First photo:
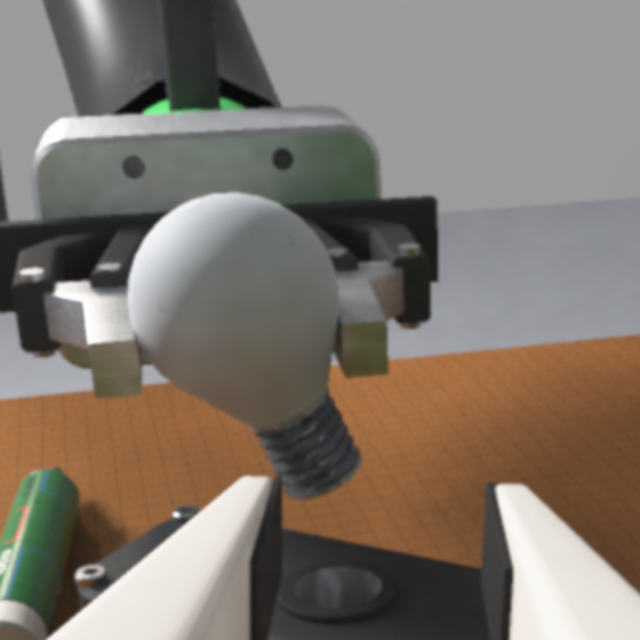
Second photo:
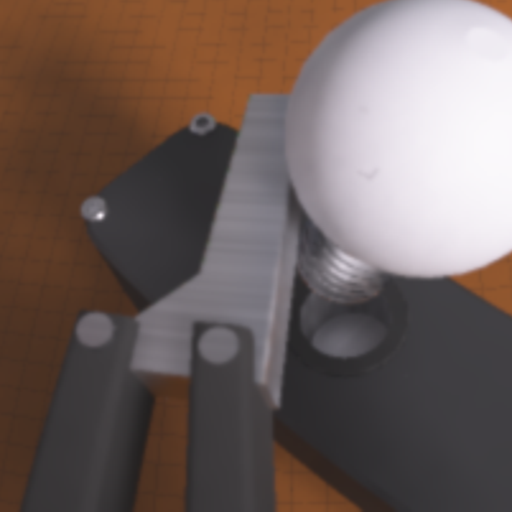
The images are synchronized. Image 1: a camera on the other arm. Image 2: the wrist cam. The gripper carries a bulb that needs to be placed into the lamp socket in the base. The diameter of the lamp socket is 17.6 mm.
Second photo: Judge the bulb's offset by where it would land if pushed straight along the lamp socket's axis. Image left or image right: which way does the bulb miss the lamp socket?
Image right
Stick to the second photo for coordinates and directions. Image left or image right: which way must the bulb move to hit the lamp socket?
Image left
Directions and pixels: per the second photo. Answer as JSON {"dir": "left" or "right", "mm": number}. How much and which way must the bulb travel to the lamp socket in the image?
{"dir": "left", "mm": 1.2}
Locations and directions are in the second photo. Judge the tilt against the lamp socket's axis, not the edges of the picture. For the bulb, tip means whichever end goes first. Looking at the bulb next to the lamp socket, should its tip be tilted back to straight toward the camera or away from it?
Its tip should be tilted back toward the camera.
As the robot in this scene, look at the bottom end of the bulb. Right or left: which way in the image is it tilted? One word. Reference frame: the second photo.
left
